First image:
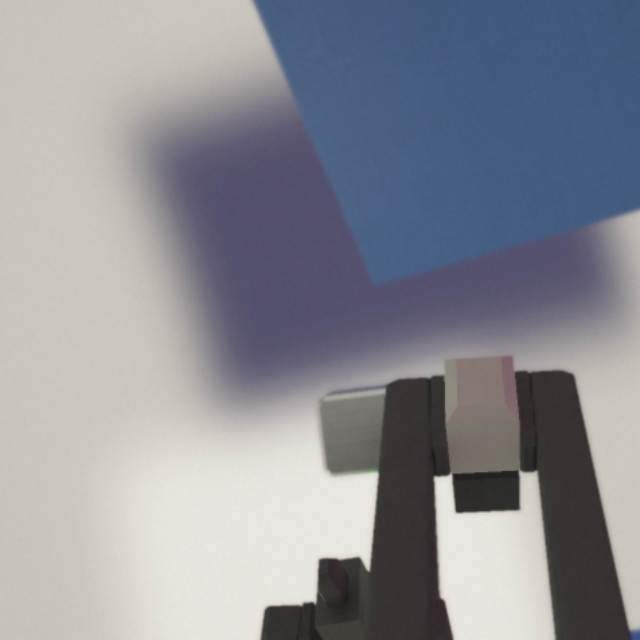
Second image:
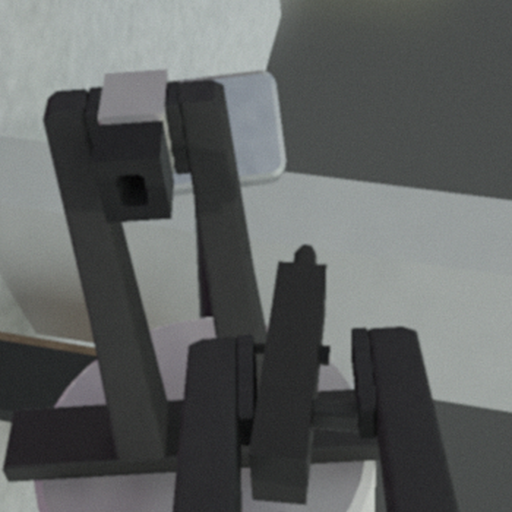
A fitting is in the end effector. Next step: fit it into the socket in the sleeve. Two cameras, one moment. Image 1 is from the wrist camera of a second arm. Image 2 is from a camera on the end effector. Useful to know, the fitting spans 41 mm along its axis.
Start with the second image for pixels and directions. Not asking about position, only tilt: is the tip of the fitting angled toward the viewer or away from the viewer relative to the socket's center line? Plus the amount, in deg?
1 degree toward

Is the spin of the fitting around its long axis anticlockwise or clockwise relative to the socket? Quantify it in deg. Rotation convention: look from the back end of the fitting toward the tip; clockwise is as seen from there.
2 degrees clockwise

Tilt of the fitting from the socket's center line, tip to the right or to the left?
Right

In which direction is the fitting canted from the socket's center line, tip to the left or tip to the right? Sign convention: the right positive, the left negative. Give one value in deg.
8

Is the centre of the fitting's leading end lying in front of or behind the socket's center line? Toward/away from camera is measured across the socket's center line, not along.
Behind

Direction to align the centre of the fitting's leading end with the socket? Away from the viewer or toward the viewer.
Toward
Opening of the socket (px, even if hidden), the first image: (485, 479)
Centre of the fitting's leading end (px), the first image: (323, 565)
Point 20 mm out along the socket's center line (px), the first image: (489, 545)
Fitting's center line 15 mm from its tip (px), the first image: (350, 611)
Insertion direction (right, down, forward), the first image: [-0.08, -0.73, -0.68]
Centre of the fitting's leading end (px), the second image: (307, 250)
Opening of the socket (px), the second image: (132, 191)
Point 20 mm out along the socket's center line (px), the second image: (121, 290)
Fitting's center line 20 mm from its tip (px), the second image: (294, 351)
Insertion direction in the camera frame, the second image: [-0.02, -0.71, 0.70]
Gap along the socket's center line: 2.5 mm
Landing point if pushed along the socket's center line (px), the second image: (306, 239)
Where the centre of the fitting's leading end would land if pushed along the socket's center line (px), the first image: (320, 557)

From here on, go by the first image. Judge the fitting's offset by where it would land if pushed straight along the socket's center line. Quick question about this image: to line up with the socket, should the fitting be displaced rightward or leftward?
It should be displaced rightward.
